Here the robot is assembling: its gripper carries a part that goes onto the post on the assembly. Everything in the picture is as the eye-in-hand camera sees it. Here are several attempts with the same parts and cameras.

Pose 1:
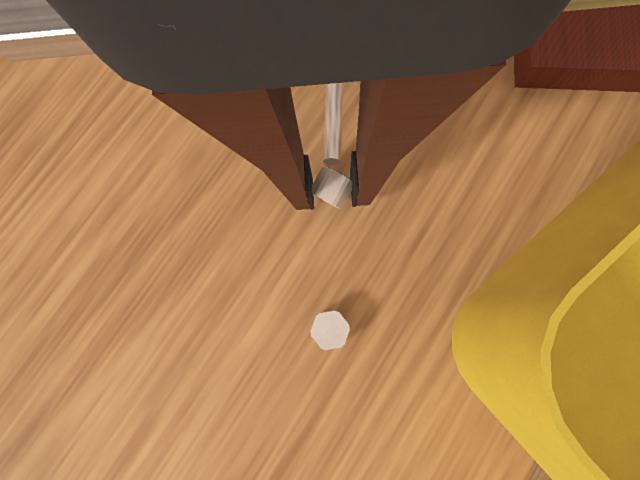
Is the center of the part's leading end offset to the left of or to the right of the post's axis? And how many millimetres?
3.6 mm right
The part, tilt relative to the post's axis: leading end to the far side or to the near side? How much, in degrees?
14° to the near side
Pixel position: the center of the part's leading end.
(338, 174)
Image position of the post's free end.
(331, 161)

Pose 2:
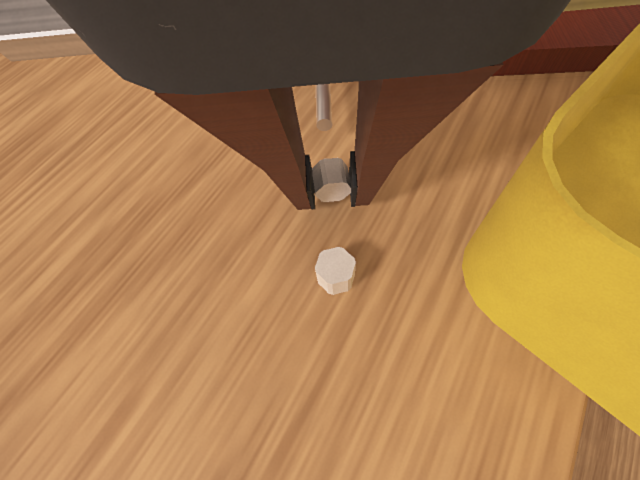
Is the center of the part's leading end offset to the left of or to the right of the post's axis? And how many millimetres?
1.4 mm right
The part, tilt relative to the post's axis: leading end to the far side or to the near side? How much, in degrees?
5° to the near side
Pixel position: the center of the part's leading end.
(329, 168)
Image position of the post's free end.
(324, 125)

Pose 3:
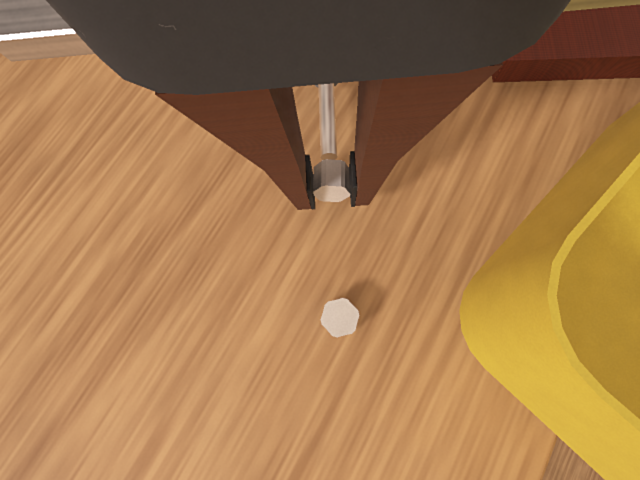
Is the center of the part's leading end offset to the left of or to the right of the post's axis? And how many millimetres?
1.2 mm right
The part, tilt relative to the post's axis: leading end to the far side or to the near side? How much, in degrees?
4° to the far side
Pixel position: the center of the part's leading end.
(331, 168)
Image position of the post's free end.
(329, 157)

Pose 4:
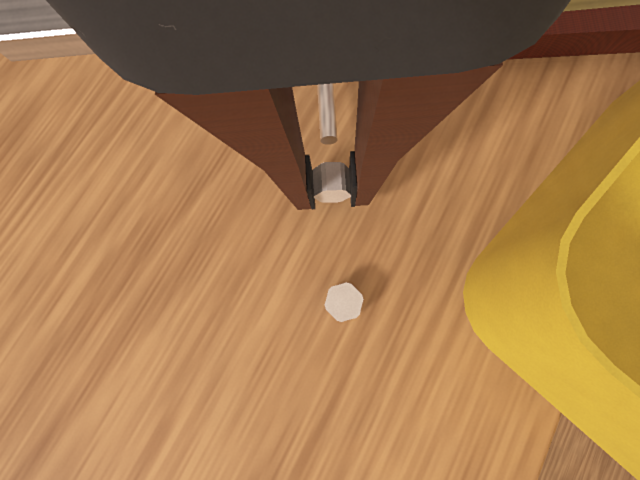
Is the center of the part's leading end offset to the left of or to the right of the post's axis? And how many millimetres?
0.0 mm
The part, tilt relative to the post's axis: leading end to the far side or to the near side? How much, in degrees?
0°
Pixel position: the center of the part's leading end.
(330, 169)
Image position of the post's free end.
(329, 140)

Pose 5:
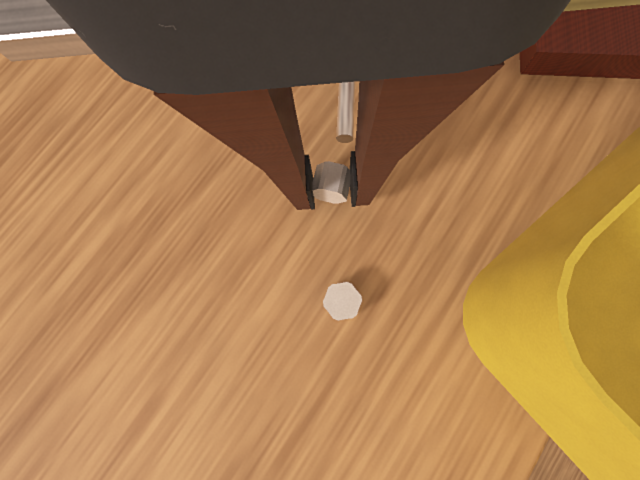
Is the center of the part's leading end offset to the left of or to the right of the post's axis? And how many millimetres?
4.3 mm left
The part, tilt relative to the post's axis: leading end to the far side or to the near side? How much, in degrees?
0°
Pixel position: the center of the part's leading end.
(334, 169)
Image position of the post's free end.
(344, 138)

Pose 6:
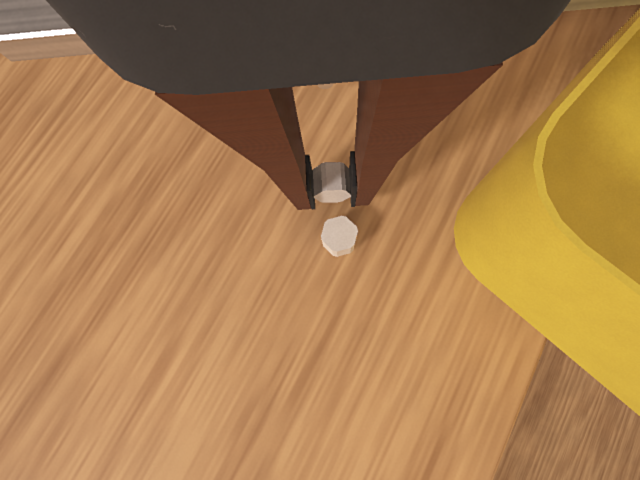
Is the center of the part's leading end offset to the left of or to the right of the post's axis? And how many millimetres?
0.0 mm
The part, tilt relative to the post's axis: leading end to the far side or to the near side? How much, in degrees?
0°
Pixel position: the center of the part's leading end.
(330, 169)
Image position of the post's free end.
(325, 83)

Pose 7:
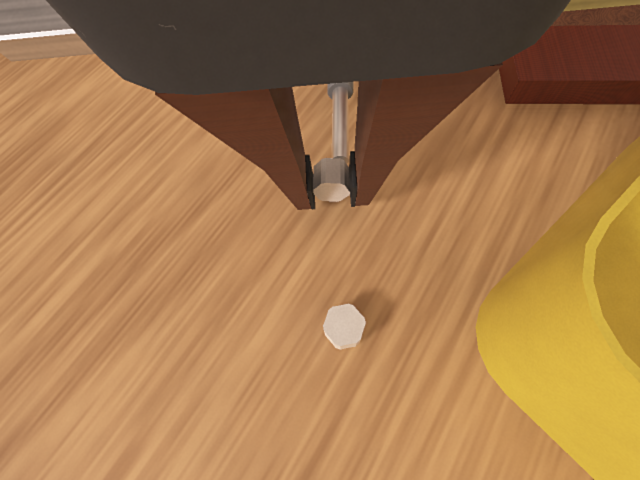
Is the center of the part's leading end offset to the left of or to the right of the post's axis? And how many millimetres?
4.0 mm left
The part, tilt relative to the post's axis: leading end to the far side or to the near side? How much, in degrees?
0°
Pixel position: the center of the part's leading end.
(331, 168)
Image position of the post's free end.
(340, 161)

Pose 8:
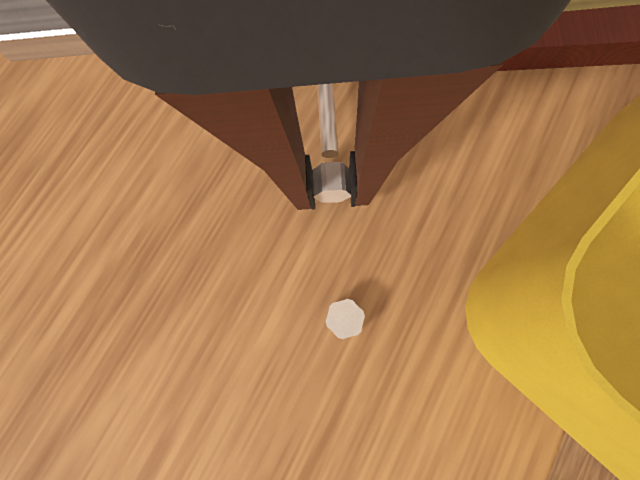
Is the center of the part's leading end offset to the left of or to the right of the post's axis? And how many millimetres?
0.0 mm
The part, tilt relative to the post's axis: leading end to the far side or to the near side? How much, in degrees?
0°
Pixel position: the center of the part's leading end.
(330, 169)
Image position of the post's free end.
(329, 154)
